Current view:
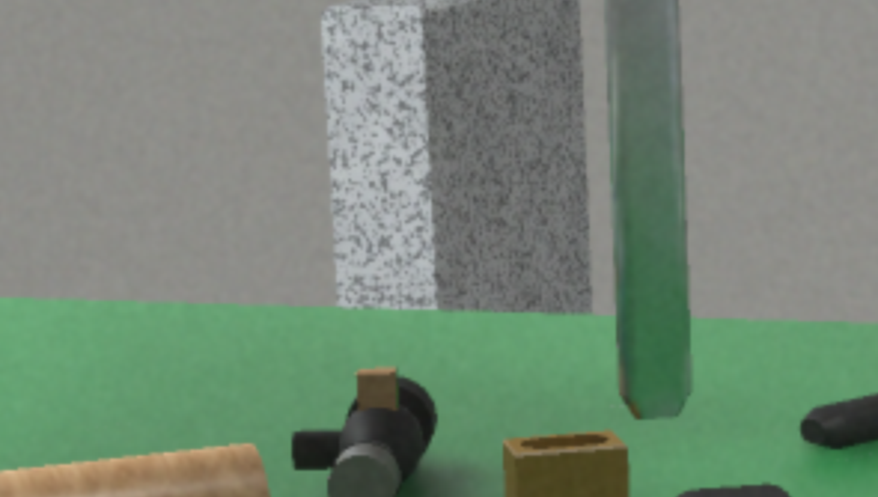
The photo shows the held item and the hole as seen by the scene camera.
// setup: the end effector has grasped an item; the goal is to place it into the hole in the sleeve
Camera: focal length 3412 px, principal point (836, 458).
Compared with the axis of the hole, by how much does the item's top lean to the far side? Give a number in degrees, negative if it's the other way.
+2.8
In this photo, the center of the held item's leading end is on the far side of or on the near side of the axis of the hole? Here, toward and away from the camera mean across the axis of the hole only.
Far side
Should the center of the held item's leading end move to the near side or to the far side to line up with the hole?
Near side
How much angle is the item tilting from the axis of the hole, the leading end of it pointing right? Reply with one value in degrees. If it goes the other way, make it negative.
-0.2
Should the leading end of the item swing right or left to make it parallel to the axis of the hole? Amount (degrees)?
Right, 0.2°
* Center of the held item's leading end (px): (656, 417)
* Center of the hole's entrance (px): (564, 441)
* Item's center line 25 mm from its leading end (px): (650, 256)
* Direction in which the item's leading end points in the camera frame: [0.03, 0.98, 0.18]
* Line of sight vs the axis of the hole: 77.5°
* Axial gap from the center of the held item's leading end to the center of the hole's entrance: 2.6 mm
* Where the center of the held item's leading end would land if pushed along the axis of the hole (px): (656, 433)
